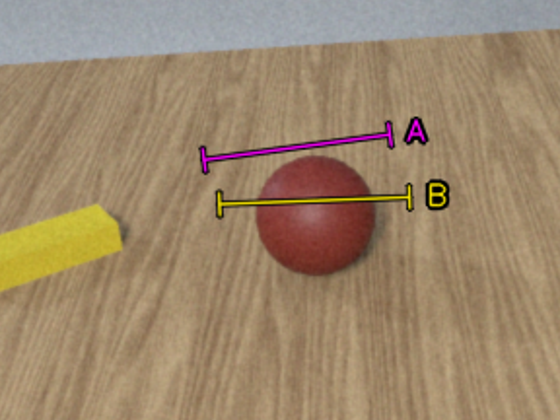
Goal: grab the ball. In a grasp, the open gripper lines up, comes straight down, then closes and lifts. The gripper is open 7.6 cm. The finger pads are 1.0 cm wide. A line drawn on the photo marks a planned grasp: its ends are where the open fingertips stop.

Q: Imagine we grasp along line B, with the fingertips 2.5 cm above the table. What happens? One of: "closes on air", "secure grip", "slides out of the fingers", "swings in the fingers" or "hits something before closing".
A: secure grip
